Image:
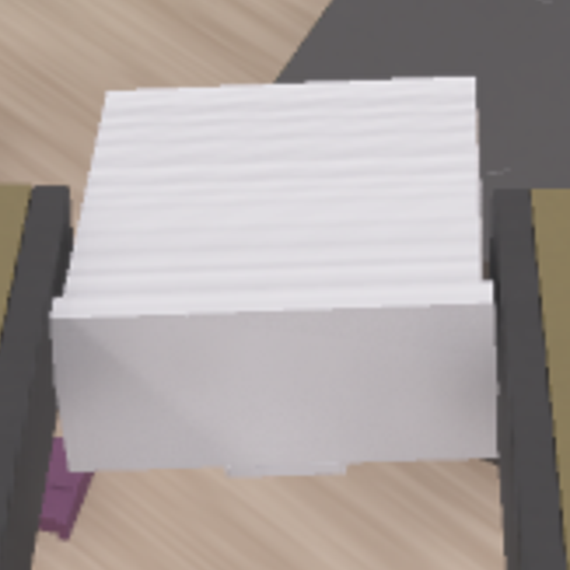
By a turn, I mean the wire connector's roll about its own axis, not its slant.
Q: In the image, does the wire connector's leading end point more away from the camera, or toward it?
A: Away

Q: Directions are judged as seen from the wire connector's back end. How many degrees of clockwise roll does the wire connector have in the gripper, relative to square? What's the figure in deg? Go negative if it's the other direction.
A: -4
